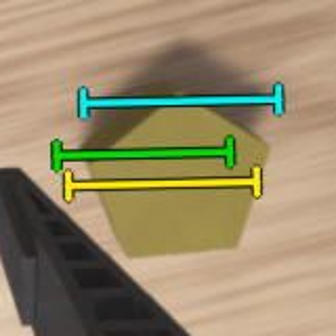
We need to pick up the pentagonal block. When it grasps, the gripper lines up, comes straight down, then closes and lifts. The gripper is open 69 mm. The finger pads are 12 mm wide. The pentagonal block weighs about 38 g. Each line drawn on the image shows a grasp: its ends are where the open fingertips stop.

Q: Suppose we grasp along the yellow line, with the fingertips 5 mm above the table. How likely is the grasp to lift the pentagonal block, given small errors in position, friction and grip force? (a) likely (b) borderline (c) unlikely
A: a
